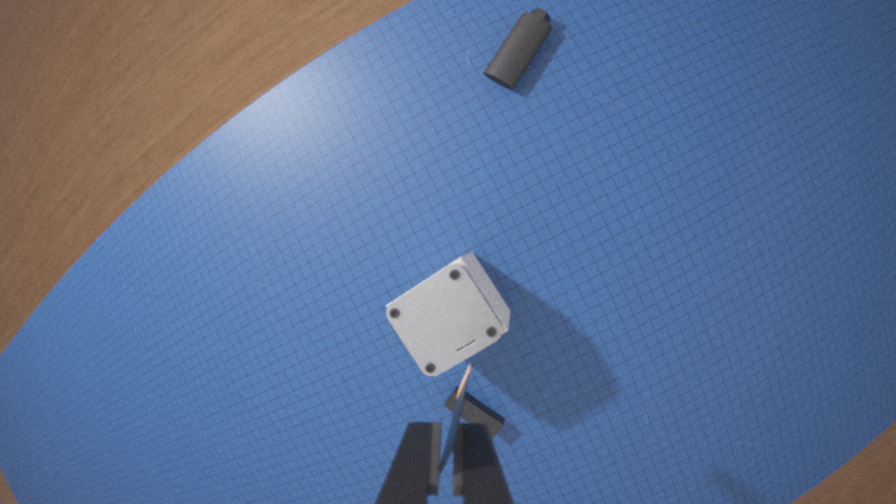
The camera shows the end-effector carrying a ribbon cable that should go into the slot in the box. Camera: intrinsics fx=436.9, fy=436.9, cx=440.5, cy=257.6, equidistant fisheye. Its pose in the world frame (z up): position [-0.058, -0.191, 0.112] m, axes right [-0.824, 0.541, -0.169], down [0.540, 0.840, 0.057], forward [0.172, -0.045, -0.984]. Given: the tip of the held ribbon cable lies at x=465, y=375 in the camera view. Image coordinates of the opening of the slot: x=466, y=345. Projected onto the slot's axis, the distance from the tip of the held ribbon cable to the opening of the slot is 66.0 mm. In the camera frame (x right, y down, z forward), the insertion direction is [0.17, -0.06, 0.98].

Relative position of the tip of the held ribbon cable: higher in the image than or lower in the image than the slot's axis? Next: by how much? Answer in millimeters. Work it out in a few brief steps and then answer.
Tip at x=465, y=375, slot at x=466, y=345
Gap along the axis ≈ 66.0 mm
Pushed straight in, it lands at x=480, y=333
Its miss has a component of 12.2 px up in the image
Scale that way ≈ 1.91 px/mm
Offset = 12.2 / 1.91 = 6.4 mm
=> 6.4 mm higher

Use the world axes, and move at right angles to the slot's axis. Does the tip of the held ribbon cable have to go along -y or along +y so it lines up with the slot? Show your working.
Move right ≈ -7.3 mm, along [-0.84, 0.55, 0.00]
Move down in the image ≈ 6.4 mm, along [0.55, 0.84, 0.00]
y: -7.3 × 0.55 + 6.4 × 0.84 = 1.4 mm
=> +y

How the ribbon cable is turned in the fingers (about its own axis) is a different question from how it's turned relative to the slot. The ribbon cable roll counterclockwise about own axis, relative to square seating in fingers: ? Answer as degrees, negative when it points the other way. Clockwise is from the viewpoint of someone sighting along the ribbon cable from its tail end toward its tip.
-20

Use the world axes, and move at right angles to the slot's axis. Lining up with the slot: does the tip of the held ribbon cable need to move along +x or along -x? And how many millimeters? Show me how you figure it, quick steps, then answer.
Move right ≈ -7.3 mm, along [-0.84, 0.55, 0.00]
Move down in the image ≈ 6.4 mm, along [0.55, 0.84, 0.00]
x: -7.3 × -0.84 + 6.4 × 0.55 = 9.7 mm
=> 9.7 mm +x

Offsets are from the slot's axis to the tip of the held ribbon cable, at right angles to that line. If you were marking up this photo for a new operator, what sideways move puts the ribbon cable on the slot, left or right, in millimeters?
Left, 7.3 mm

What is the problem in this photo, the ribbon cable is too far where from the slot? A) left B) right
B

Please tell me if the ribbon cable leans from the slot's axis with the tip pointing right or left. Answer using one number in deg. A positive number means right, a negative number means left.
-2

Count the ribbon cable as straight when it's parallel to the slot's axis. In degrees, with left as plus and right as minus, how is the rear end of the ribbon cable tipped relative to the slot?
-2°

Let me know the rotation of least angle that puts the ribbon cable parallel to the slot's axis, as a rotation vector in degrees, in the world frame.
[4, 0, 0]

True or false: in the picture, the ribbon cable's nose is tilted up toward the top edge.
True

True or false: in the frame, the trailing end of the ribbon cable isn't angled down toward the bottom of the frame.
False

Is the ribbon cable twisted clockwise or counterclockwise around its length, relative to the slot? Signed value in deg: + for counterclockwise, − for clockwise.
35

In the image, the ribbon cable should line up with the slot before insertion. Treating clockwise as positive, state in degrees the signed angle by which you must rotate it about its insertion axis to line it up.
+35°

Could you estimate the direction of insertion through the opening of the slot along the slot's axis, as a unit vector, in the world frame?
[0.00, 0.00, -1.00]

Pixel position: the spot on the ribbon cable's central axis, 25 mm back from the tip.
x=458, y=405

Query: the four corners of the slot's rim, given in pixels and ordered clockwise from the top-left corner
x=456, y=350, x=474, y=339, x=476, y=341, x=457, y=352

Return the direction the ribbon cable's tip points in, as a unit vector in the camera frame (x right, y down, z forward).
[0.13, -0.11, 0.98]

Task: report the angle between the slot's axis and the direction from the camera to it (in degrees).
16

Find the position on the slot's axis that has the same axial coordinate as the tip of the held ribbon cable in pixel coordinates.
x=445, y=390
